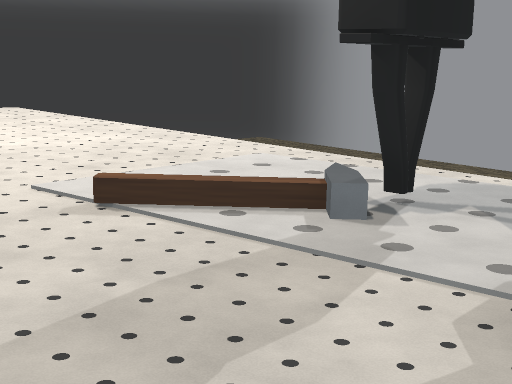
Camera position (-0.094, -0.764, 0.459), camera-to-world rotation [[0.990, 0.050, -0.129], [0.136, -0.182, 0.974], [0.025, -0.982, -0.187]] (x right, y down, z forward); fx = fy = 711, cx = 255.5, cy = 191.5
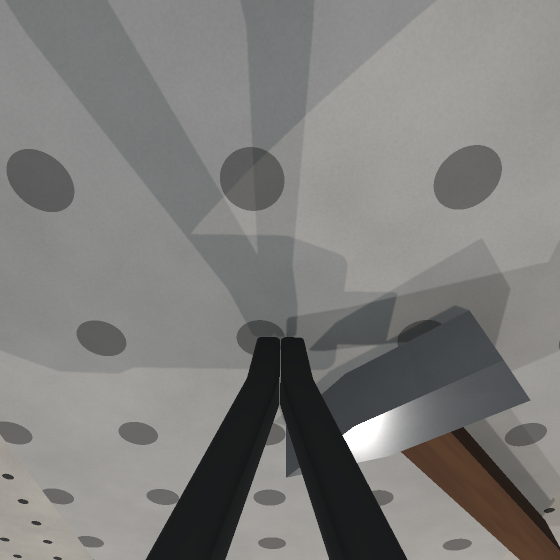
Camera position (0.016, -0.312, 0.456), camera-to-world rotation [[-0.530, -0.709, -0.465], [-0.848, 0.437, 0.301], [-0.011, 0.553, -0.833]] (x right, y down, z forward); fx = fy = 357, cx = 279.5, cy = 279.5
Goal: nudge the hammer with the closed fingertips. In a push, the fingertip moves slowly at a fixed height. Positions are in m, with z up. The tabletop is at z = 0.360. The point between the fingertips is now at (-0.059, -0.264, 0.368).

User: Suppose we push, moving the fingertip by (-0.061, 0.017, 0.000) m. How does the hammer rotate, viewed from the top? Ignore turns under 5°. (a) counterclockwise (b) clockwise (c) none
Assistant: a

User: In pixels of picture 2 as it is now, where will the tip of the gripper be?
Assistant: (320, 453)

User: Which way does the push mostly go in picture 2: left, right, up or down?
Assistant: down

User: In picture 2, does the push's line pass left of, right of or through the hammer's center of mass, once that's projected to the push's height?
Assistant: Left of it
